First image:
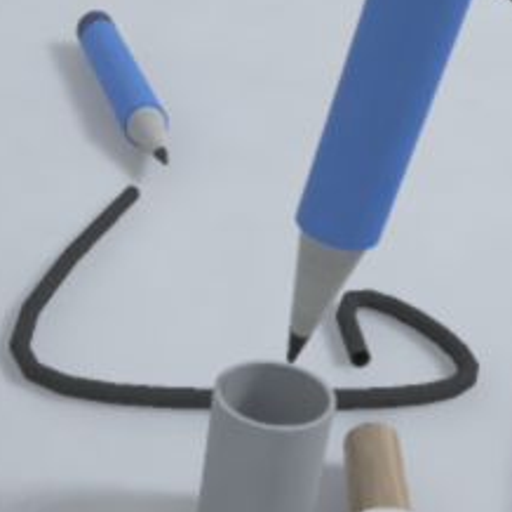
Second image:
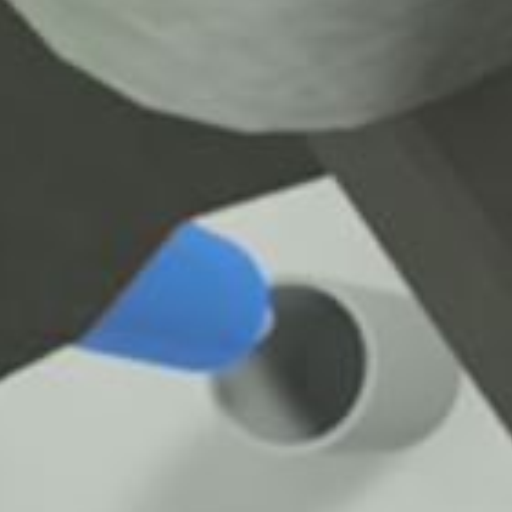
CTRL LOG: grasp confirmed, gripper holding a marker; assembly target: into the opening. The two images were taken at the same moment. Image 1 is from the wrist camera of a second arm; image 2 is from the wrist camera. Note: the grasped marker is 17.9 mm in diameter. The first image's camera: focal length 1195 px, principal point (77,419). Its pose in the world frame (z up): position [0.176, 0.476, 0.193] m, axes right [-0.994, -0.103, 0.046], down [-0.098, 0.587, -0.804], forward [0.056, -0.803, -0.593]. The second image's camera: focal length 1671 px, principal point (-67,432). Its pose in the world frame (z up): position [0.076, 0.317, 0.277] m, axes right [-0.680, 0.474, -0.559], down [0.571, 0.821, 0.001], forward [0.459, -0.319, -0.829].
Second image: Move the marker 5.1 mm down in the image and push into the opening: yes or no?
No. Tilt the marker's rear end 3° down in the image and 7° away from the camera, pivoting on its leading end. Then make that move, and slide it straight in.
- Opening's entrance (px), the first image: (274,393)
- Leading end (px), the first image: (290,360)
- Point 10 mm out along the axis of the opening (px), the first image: (281,355)
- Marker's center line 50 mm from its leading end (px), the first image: (361,159)
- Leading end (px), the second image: (270,326)
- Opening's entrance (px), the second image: (288,364)
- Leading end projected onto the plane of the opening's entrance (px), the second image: (286,329)
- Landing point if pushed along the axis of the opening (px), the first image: (286,383)
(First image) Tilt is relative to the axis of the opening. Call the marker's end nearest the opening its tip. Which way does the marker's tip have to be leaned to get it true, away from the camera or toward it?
Toward
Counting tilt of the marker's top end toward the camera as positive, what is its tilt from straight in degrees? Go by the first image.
2°
